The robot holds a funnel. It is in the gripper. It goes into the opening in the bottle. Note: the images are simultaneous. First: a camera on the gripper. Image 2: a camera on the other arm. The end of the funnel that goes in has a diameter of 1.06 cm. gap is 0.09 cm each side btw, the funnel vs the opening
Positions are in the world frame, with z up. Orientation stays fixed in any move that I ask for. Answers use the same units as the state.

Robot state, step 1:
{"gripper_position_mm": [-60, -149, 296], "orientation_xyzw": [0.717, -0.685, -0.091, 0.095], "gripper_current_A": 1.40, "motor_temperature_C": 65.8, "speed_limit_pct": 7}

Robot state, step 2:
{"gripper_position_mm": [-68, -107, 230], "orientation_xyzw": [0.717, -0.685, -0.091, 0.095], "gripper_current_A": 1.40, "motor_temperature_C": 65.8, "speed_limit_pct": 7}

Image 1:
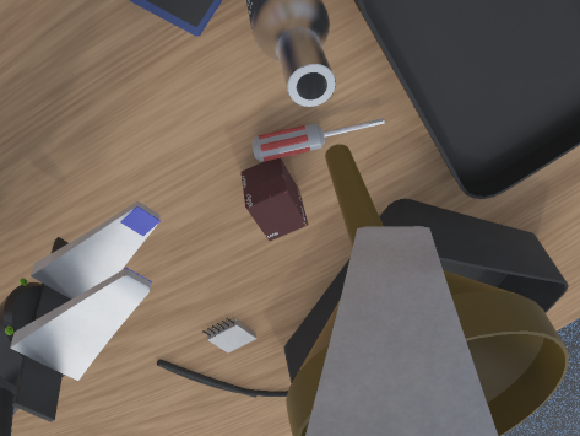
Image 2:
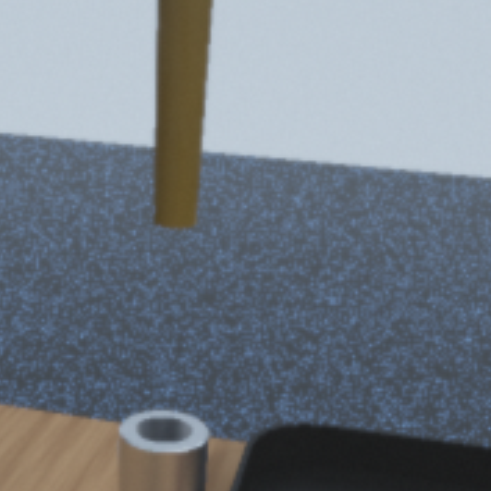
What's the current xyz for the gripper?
[-68, -107, 230]
